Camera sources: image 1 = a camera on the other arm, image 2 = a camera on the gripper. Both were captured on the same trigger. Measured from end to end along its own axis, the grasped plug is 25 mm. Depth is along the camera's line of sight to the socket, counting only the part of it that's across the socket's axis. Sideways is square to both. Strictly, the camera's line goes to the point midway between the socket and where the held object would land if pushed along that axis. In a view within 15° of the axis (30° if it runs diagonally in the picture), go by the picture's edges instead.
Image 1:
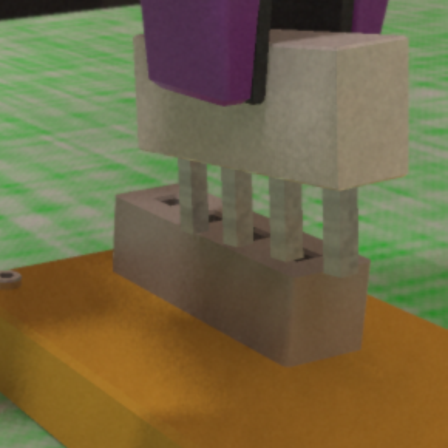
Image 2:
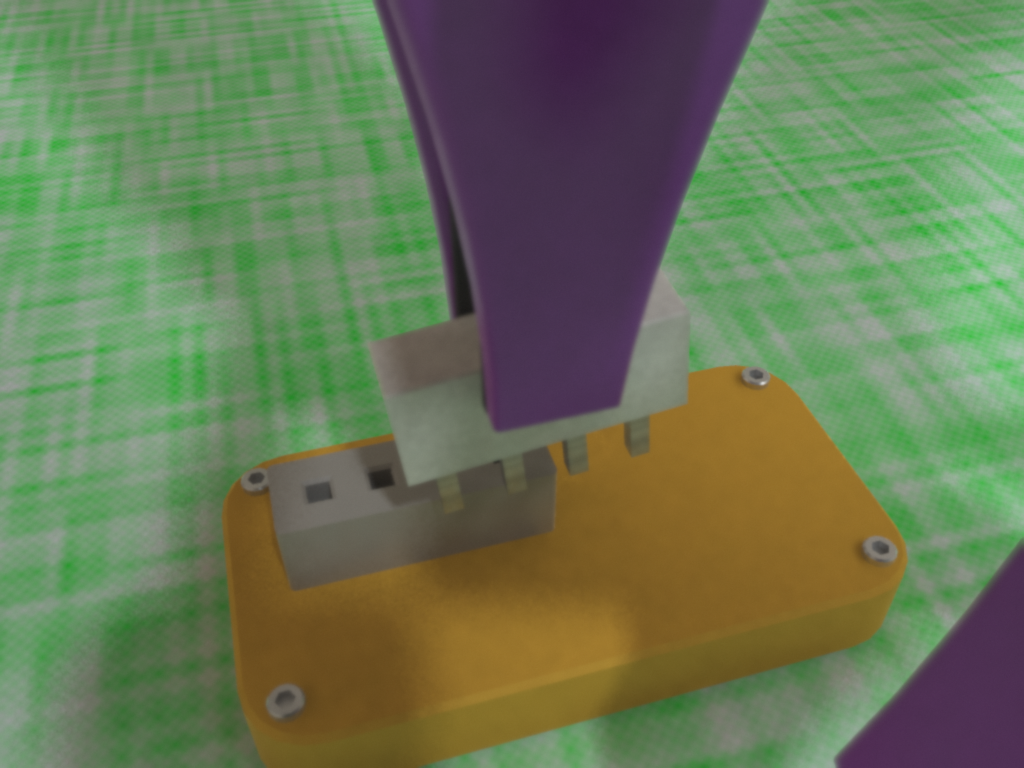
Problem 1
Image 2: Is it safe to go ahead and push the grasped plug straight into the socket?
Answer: No. Tilt the grasped plug's rear end 6° right and 3° away from the camera, pivoting on its leading end. Shift the grasped plug 16.8 mm left and 4.7 mm away from the camera. Then push it straight in.
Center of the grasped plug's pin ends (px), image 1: (262, 250)
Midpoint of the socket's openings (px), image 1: (231, 224)
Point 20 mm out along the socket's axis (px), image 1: (241, 73)
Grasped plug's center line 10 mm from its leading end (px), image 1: (259, 165)
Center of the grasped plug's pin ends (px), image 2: (545, 475)
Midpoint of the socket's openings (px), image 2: (411, 469)
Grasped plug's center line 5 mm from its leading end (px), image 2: (542, 449)
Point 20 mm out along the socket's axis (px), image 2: (399, 350)
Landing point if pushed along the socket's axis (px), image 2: (545, 491)
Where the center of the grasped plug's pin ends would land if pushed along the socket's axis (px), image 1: (260, 274)
